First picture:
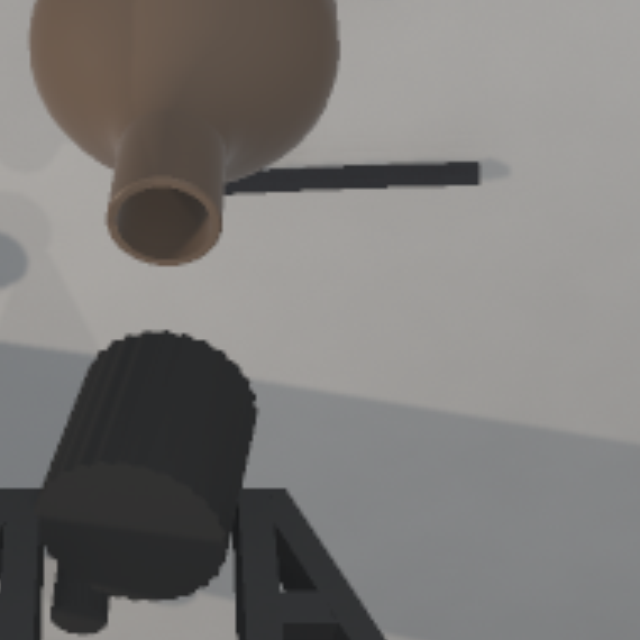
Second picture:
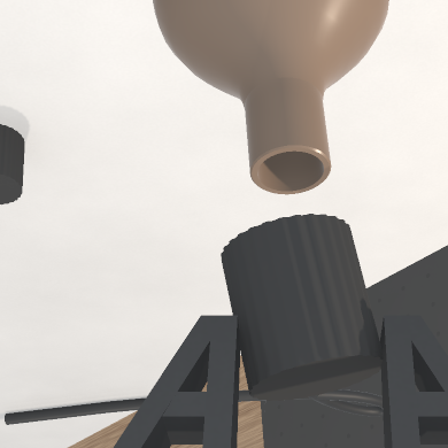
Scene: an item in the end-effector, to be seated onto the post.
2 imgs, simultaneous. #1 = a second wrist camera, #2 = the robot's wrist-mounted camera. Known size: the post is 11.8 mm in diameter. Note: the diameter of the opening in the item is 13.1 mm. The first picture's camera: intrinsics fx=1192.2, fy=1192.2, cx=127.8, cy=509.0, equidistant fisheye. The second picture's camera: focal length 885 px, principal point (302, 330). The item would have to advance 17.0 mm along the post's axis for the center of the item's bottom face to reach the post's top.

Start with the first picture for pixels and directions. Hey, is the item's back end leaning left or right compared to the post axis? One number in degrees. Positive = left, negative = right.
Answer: 8

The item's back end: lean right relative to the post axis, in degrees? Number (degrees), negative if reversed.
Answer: -8

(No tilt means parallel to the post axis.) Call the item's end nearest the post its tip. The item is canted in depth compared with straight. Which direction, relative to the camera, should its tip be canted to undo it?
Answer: Toward the camera

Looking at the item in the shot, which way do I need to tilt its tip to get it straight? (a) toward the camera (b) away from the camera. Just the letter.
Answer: a

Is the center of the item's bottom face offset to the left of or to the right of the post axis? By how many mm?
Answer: 2.4 mm right

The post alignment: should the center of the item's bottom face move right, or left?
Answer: left

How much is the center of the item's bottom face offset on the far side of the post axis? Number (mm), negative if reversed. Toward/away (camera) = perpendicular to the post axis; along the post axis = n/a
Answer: 7.9

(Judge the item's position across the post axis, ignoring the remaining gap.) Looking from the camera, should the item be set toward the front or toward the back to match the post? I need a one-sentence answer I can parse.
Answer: It should be set toward the front.

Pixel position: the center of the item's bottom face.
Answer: (170, 401)

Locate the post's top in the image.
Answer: (164, 224)

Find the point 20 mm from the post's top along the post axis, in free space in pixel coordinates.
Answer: (148, 365)

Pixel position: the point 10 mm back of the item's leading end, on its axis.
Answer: (148, 471)

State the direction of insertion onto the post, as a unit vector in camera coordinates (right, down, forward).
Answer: [0.09, -0.80, 0.60]

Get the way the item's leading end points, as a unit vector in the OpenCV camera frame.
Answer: [0.22, -0.69, 0.69]

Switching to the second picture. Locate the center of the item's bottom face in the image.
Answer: (286, 245)

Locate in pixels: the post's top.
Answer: (290, 171)

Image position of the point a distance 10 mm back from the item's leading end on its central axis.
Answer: (303, 317)

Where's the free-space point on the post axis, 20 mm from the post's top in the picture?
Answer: (303, 293)

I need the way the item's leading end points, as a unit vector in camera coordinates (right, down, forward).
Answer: [-0.22, -0.93, 0.30]

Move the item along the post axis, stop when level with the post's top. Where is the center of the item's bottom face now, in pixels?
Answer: (275, 138)

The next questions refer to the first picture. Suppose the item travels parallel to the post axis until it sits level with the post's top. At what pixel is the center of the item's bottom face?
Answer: (181, 283)
